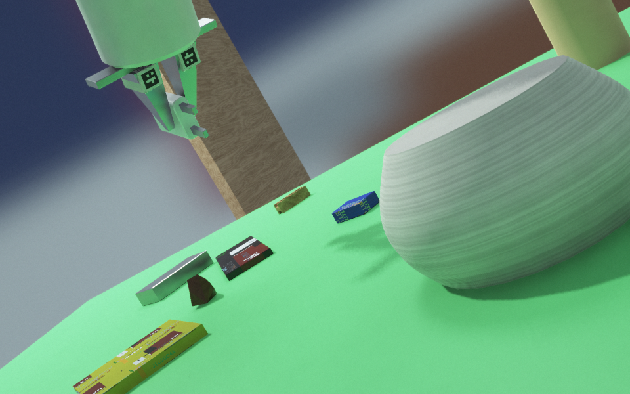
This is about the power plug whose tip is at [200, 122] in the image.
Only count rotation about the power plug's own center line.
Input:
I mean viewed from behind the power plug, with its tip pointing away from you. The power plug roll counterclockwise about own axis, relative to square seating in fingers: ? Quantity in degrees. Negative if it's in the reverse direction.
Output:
-4.8
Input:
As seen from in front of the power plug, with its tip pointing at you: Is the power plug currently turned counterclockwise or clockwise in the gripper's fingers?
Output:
counterclockwise
